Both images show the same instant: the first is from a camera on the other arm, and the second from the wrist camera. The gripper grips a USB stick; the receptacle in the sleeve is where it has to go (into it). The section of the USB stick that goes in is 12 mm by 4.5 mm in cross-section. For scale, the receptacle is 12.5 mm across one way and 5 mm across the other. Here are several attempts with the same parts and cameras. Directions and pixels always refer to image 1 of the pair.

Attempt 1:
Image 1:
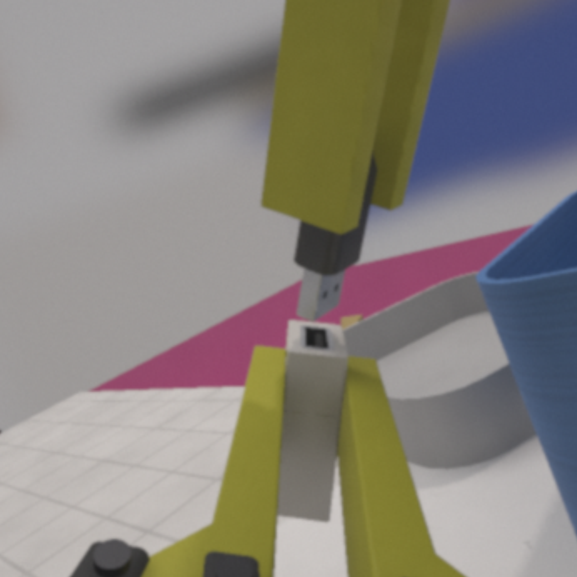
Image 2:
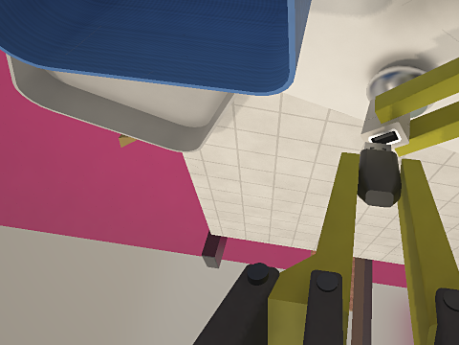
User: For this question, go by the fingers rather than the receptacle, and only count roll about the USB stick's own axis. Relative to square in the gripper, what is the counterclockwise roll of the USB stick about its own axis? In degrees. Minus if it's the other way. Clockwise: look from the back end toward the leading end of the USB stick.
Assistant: 0
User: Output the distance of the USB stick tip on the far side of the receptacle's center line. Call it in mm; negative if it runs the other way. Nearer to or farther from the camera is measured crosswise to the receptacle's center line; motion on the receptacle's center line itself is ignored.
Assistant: 3
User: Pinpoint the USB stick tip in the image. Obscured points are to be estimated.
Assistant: (317, 310)
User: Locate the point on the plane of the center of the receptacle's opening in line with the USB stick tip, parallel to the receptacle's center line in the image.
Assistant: (315, 332)
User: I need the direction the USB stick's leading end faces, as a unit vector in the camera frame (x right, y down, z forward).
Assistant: [-0.12, 0.94, 0.31]

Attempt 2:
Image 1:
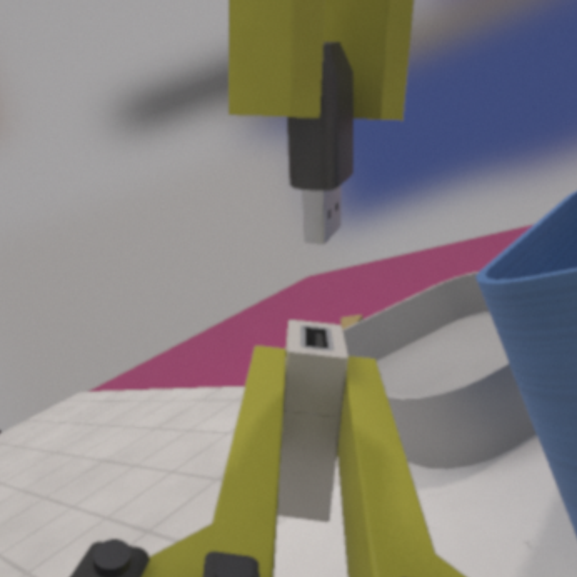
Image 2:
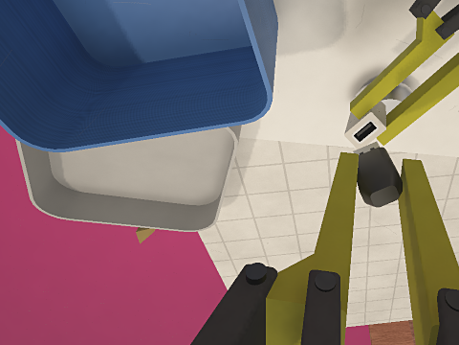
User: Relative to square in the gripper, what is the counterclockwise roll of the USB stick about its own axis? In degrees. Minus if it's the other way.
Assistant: 27
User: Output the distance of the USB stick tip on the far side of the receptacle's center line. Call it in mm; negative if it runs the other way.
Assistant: -2
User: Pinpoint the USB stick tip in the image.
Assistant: (323, 234)
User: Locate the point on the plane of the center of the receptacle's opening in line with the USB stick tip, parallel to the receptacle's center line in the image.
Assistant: (312, 340)
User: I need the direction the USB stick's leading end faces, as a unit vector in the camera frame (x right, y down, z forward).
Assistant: [0.06, 0.95, 0.30]

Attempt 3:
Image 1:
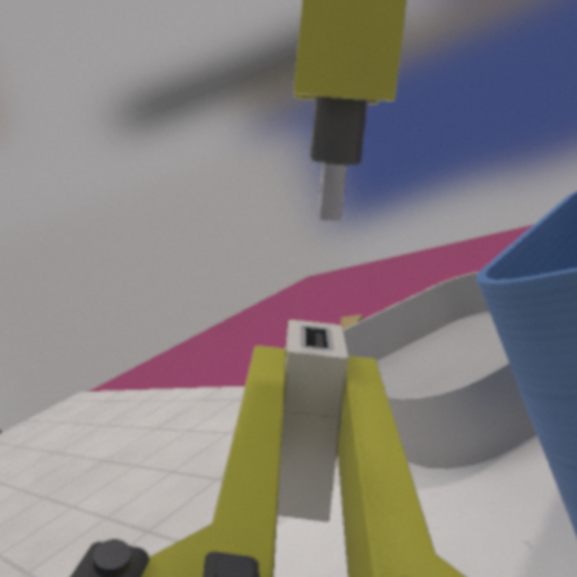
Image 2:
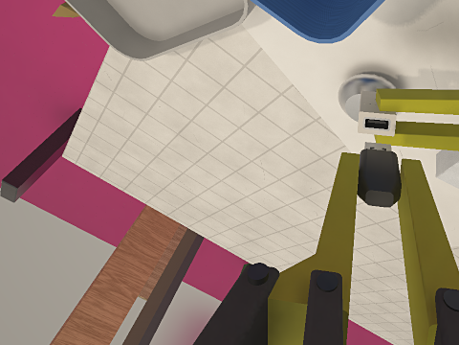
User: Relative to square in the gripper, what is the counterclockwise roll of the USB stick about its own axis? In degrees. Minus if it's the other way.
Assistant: 0
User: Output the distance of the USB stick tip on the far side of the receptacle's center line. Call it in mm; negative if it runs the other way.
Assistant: 0
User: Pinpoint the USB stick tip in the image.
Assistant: (328, 216)
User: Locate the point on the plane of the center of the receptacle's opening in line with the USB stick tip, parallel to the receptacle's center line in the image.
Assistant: (316, 337)
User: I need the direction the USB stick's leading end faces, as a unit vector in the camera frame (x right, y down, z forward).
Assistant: [-0.08, 0.99, 0.15]

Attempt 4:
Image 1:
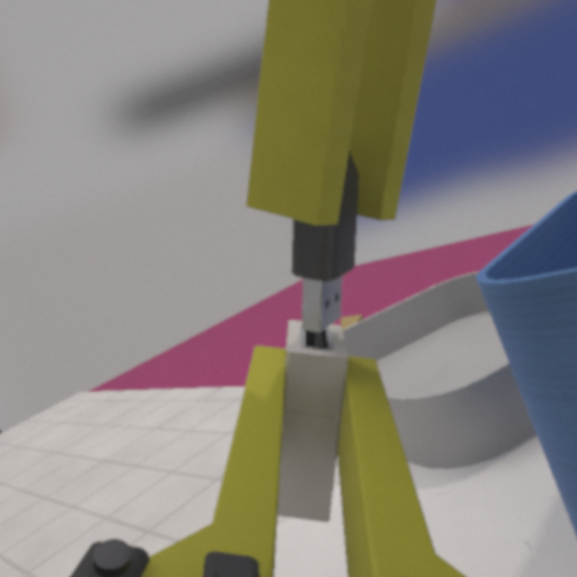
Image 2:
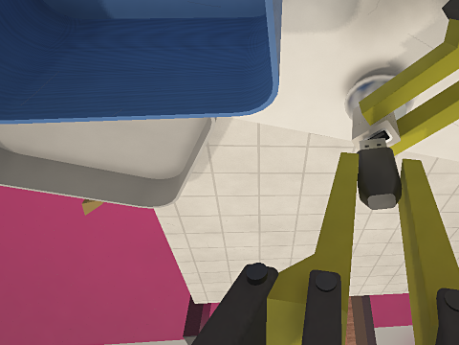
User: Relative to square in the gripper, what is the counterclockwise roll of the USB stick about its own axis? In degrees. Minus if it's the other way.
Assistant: 11
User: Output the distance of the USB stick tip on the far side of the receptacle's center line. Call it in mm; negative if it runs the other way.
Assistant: 2
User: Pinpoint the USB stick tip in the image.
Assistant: (321, 323)
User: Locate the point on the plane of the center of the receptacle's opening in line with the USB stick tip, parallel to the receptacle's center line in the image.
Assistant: (320, 335)
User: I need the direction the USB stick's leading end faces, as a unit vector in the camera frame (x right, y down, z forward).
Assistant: [-0.01, 0.99, 0.16]
